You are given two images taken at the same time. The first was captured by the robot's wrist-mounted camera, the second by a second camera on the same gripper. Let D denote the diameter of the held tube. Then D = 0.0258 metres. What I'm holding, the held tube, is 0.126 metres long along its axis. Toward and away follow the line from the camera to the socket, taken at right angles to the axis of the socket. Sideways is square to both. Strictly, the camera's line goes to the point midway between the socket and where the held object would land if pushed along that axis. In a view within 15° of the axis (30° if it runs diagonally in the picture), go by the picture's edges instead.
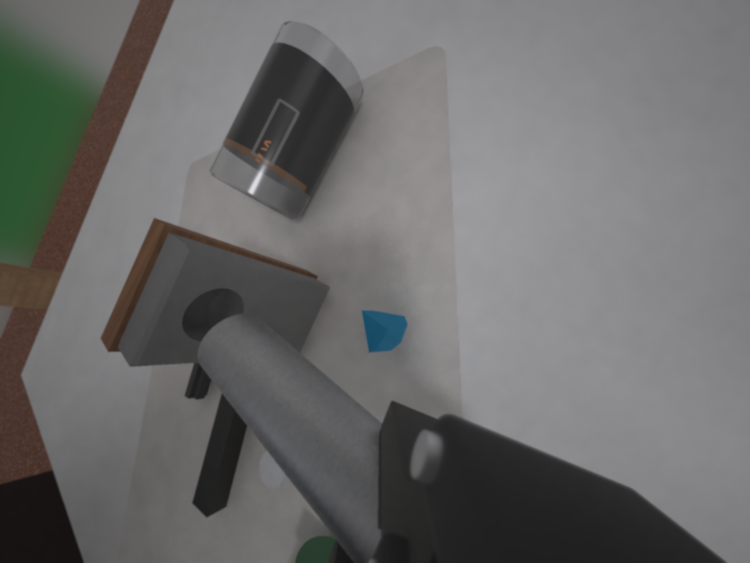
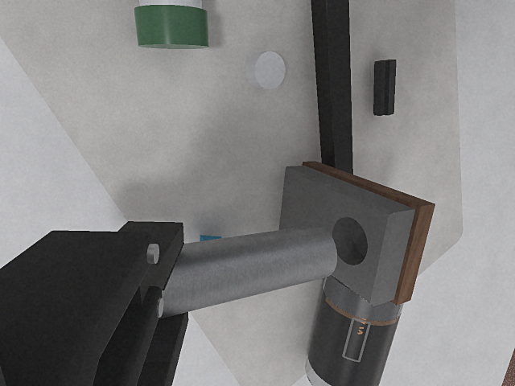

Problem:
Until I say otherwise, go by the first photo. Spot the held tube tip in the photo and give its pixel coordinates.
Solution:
[234, 343]

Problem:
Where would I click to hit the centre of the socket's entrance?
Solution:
[215, 315]

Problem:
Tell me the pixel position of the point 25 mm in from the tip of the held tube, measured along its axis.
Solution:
[270, 381]

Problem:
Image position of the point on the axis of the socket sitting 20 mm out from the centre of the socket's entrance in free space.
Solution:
[239, 336]

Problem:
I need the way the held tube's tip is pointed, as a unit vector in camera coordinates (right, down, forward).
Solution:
[-0.76, -0.40, 0.51]

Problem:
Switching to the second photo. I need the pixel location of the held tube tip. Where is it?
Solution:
[318, 251]

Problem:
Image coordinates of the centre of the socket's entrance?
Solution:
[348, 240]

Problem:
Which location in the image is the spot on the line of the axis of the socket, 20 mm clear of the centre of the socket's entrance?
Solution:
[319, 246]

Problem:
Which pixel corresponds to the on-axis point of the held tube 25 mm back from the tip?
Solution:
[276, 259]

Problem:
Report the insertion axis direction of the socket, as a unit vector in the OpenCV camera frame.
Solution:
[0.87, -0.08, 0.48]

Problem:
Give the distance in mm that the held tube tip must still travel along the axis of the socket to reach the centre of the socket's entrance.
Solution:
24.5 mm

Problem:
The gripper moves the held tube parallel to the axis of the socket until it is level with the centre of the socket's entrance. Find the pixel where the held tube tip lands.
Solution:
[355, 243]

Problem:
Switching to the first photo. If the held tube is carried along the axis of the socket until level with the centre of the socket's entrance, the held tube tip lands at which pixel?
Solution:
[204, 315]

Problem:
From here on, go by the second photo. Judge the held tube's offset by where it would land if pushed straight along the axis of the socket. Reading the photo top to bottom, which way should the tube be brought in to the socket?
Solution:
Toward the top

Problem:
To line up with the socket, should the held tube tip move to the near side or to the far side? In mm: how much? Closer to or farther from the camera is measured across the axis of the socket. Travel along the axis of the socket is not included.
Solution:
4.1 mm to the far side

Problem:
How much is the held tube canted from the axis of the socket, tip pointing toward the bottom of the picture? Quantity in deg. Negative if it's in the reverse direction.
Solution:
1

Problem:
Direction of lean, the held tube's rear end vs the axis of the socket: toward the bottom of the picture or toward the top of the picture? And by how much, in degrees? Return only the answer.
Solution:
1° up

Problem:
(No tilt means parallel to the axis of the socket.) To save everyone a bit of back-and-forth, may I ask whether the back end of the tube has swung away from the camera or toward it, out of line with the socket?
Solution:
Toward

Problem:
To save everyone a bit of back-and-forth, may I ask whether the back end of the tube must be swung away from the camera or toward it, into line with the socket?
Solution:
Away
